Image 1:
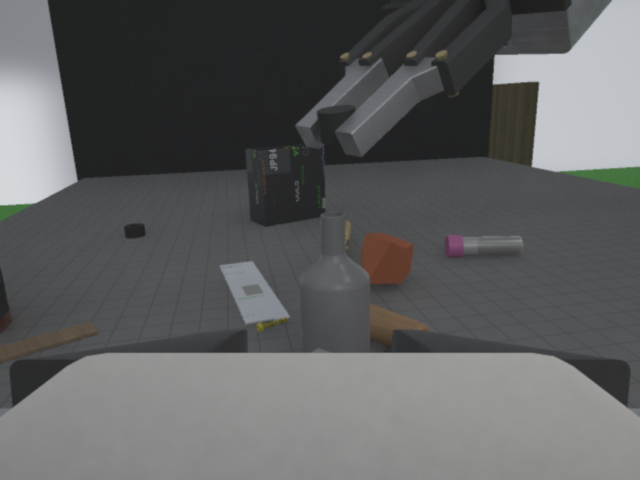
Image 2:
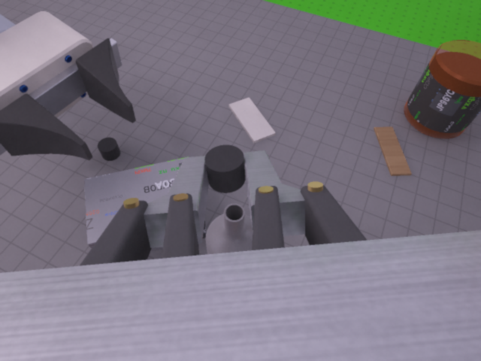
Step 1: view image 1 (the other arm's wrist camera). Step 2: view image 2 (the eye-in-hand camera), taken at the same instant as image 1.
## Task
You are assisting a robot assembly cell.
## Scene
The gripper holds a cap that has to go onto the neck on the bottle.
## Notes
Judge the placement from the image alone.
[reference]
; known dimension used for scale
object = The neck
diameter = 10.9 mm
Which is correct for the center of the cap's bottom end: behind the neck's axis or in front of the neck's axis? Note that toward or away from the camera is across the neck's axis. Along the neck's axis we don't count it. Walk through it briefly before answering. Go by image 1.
Image 1: bottom at (339, 139), neck at (332, 214)
Image 2: bottom at (226, 179), neck at (234, 212)
Let g be the gap along the axis, d the offset away from image 1's camera, and s the offset to the right in image 1
s ≈ 3.4 mm
In image 1 it looks 31.3 mm out along the axis: 0.97 g + 0.22 d = 31.3
In image 2 it looks -3.5 mm across the axis (right is positive): 0.8 d - 0.59 s = -3.5
Solving: g = 32.7 mm, d = -1.9 mm
=> in front

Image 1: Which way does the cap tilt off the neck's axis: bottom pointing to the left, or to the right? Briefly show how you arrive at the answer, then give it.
Bottom at (339, 139)
10 mm back along its center line: (336, 116)
If it were straight, that would be at (338, 115)
The difference has a component of 2.1 px to the left
At about 2.42 px/mm, that's 2.1 / 2.42 = 0.9 mm
Its back end leans asin(0.9 / 10) = 5° that way, so its bottom points to the right
=> right

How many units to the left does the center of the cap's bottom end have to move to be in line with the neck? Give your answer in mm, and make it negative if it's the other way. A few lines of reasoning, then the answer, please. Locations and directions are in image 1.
Bottom at (339, 139), neck at (332, 214)
Gap along the axis ≈ 32.6 mm
Pushed straight on, it lands at (340, 215)
Its miss has a component of 7.7 px to the right
Scale that way ≈ 2.27 px/mm
Offset = 7.7 / 2.27 = 3.4 mm
=> 3.4

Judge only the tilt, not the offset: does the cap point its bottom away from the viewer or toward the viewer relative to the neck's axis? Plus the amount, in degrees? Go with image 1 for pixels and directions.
away, 10°
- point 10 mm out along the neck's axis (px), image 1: (332, 192)
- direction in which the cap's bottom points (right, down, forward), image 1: [0.12, 0.90, 0.43]
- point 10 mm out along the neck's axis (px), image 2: (234, 202)
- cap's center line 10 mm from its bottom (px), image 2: (224, 162)
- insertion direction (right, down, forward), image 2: [-0.02, 0.56, 0.83]
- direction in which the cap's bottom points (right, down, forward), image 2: [0.06, 0.69, 0.72]
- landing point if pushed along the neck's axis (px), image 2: (227, 215)

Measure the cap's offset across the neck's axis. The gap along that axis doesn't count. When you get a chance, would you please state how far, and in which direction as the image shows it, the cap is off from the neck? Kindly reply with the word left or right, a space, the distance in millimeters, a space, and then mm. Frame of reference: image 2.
left 3.6 mm
